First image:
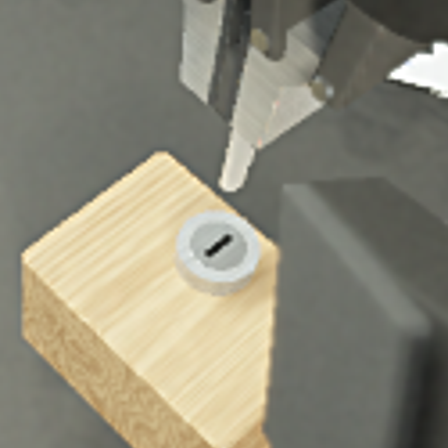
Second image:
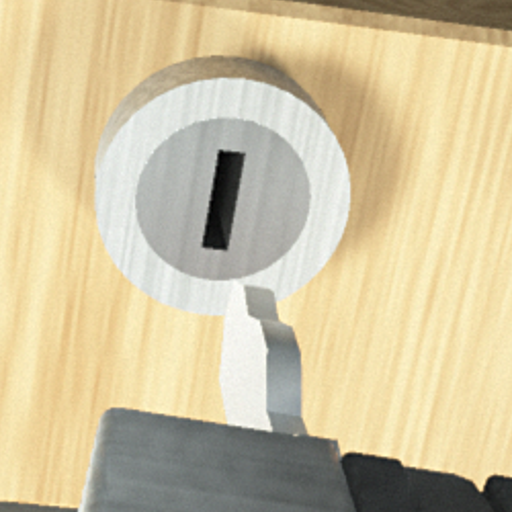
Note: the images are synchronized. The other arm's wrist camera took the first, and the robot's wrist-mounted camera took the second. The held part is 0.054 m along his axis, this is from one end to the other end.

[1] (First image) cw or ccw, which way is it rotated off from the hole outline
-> cw

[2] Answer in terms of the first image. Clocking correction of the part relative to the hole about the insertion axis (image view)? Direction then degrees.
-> CCW 3 deg

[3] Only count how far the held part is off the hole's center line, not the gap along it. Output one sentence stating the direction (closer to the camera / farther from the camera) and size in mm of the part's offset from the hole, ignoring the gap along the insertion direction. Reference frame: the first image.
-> The part is 2.3 mm farther from the camera.

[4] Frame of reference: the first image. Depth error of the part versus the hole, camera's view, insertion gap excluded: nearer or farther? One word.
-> farther

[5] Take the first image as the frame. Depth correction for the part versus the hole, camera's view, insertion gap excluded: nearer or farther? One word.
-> nearer
